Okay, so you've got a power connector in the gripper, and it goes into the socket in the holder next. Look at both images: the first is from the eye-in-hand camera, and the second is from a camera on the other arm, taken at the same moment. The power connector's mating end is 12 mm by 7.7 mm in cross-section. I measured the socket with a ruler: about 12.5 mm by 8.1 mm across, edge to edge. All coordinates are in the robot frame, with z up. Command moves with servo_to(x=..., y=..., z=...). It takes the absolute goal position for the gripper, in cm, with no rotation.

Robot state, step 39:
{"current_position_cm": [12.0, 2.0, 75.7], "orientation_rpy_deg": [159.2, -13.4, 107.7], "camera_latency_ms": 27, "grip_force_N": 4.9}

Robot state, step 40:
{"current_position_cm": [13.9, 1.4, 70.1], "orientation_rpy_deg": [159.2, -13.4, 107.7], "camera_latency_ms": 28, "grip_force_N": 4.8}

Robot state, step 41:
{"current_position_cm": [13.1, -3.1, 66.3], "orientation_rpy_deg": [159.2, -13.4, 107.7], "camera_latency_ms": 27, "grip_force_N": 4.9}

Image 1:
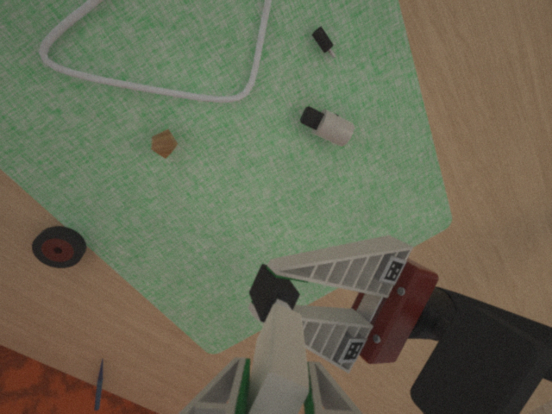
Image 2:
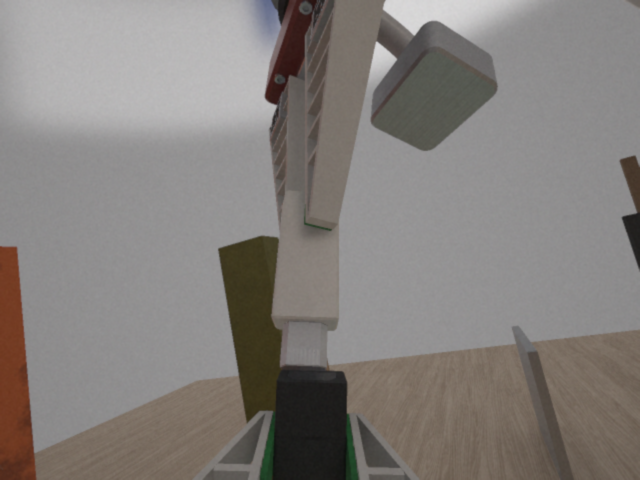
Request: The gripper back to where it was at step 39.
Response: servo_to(x=12.0, y=2.0, z=75.7)
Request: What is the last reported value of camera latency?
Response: 27 ms
